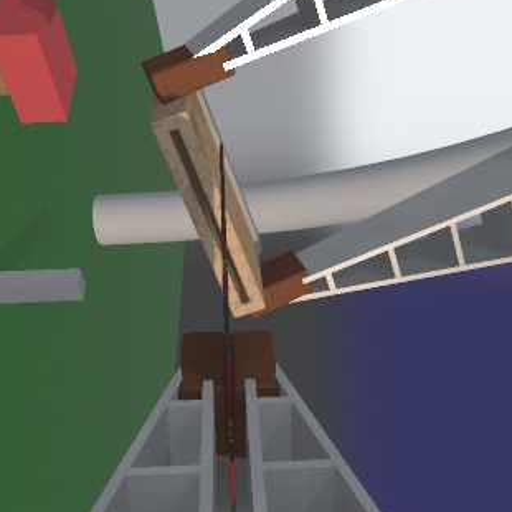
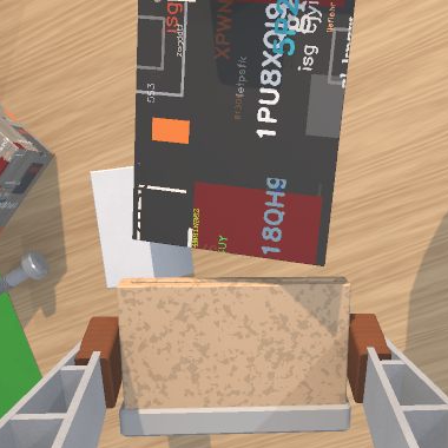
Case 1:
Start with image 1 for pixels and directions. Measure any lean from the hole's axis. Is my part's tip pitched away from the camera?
Yes.
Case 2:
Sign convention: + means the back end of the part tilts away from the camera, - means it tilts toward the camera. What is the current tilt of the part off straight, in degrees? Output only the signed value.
-5
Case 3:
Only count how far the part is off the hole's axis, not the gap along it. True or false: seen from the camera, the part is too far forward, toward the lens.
False
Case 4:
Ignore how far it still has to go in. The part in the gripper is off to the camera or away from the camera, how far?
Away from the camera, 1.6 mm.
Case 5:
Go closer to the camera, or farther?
Closer.
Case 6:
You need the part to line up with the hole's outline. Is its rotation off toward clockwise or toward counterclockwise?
It's off toward clockwise.
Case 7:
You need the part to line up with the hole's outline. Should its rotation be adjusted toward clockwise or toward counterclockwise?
It should be adjusted toward counterclockwise.
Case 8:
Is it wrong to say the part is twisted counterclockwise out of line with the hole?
Yes
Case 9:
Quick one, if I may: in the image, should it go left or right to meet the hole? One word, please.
left
